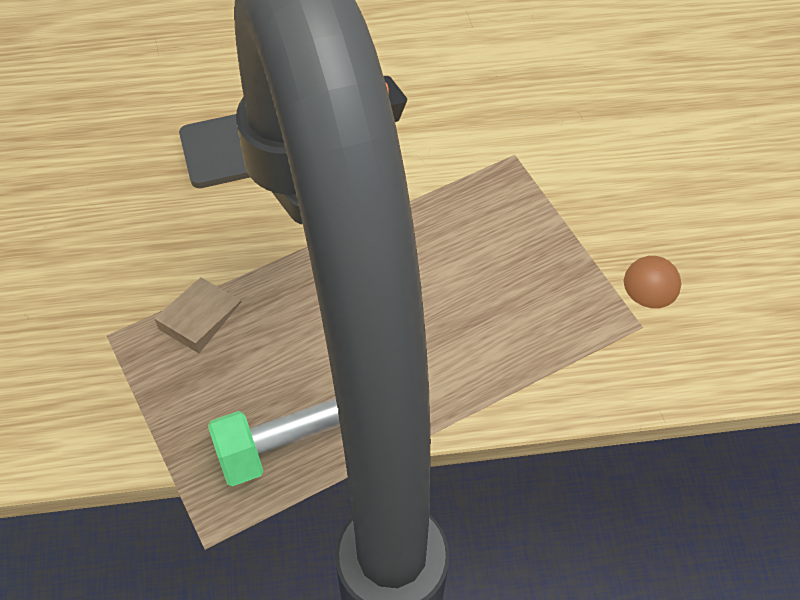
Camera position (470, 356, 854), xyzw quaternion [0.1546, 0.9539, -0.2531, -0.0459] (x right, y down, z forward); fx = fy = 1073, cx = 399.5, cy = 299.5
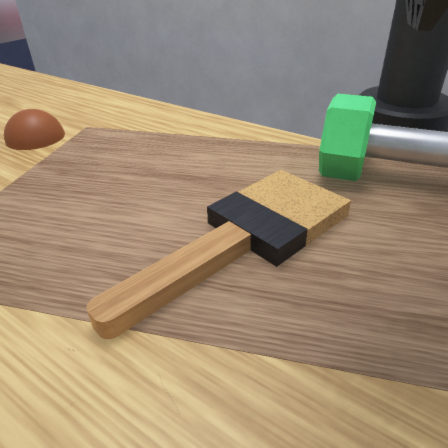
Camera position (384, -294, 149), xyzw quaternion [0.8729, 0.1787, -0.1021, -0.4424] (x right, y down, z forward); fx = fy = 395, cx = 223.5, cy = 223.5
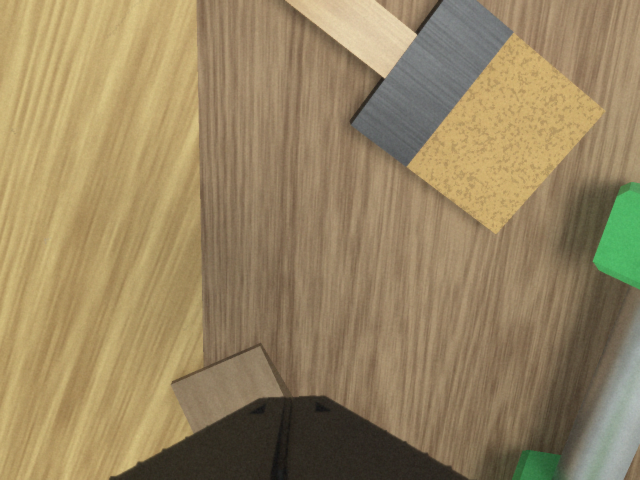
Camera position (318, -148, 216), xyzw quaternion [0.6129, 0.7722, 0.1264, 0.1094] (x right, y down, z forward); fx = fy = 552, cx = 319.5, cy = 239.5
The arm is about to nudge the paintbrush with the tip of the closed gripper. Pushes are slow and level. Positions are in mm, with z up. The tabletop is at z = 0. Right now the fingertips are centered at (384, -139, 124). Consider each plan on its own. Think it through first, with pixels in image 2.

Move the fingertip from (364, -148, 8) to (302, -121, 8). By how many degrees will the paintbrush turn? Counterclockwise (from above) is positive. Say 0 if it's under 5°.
Center of mass: (248, 230)
Path: (310, 283) to (220, 227)
Looking along the push, its line passes 11 mm left of the center of mass.
Pushing on the left turns it clockwise.
Answer: -22

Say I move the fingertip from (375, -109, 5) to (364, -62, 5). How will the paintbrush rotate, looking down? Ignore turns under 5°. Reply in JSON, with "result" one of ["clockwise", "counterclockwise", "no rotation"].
Center of mass: (248, 230)
Path: (346, 248) to (341, 201)
Looking along the push, its line passes 57 mm right of the center of mass.
Pushing on the right turns it counterclockwise.
Answer: {"result": "counterclockwise"}

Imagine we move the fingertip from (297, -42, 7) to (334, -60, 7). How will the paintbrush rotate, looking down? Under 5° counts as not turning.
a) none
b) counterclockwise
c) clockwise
Center of mass: (248, 230)
Path: (256, 168) to (298, 189)
Looking along the push, its line passes 57 mm left of the center of mass.
Pushing on the left turns it clockwise.
Answer: c

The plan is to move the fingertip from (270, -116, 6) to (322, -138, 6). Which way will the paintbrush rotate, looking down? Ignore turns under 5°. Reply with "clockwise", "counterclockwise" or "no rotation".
Center of mass: (248, 230)
Path: (178, 213) to (240, 254)
Looking along the push, its line passes 19 mm right of the center of mass.
Pushing on the right turns it counterclockwise.
Answer: counterclockwise
